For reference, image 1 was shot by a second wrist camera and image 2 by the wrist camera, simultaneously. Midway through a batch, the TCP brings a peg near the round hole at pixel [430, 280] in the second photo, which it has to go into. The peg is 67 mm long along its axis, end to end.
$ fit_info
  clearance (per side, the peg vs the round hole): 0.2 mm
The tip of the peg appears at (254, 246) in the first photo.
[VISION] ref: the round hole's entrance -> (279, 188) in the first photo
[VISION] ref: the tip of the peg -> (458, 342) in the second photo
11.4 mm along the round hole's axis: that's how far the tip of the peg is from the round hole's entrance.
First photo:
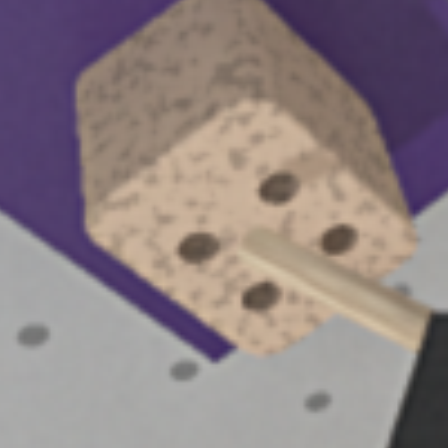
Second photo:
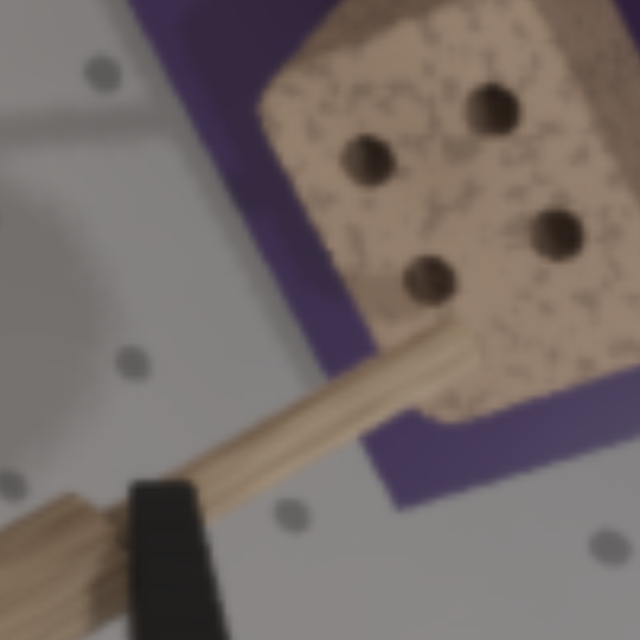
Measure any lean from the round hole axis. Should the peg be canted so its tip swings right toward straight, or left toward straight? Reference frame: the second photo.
Left
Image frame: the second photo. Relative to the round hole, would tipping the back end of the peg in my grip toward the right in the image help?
Yes
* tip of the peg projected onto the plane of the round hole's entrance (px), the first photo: (242, 193)
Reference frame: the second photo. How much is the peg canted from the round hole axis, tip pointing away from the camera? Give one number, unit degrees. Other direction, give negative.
-19
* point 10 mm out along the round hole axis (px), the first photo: (291, 234)
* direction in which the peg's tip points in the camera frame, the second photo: [0.79, -0.30, 0.53]
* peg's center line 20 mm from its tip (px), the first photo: (356, 296)
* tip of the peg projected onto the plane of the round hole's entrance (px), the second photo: (477, 295)
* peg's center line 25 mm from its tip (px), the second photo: (271, 450)
